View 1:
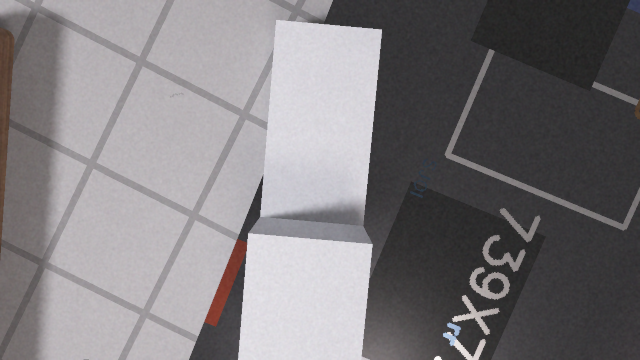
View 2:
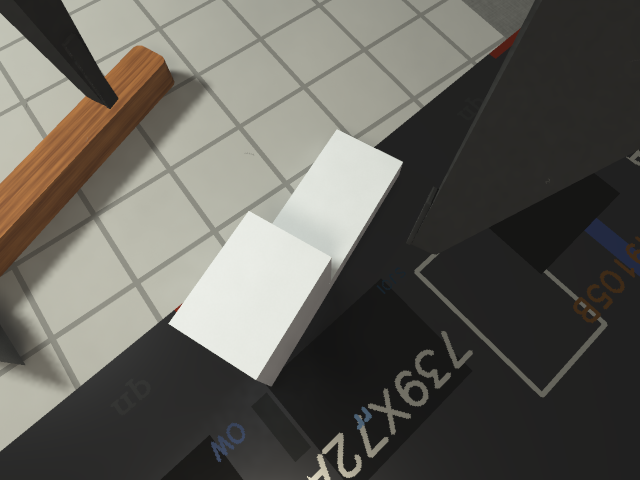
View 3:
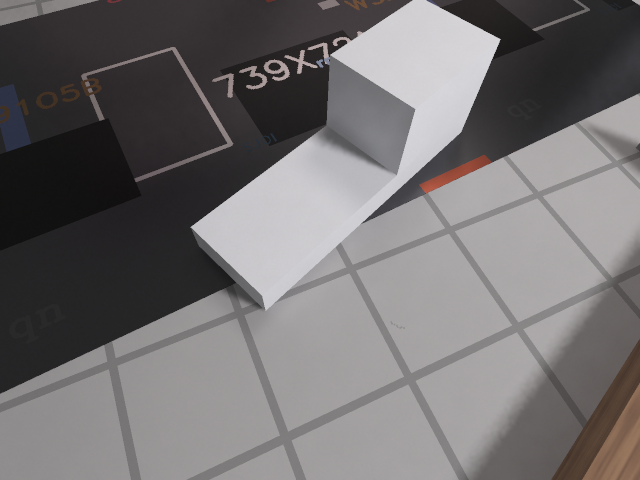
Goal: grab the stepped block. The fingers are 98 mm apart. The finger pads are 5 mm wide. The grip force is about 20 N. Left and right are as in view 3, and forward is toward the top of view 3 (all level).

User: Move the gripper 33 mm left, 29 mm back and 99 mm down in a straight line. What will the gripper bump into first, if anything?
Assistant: Nothing
